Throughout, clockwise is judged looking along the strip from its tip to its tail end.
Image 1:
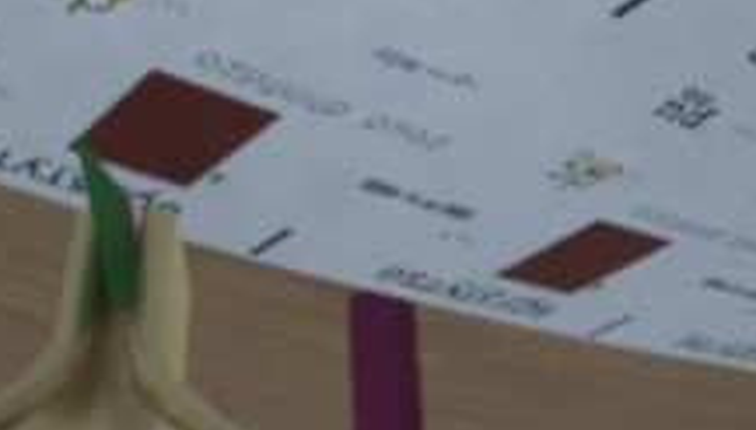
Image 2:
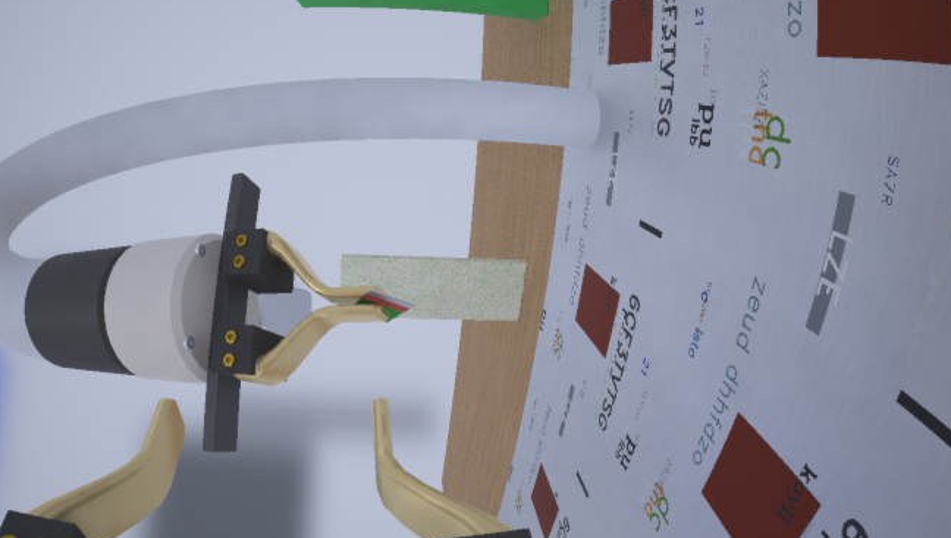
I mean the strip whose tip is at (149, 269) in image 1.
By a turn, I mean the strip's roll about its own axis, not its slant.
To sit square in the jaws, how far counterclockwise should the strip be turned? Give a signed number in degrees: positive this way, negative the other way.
14
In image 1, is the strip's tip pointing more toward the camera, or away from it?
Away
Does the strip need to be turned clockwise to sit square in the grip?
No
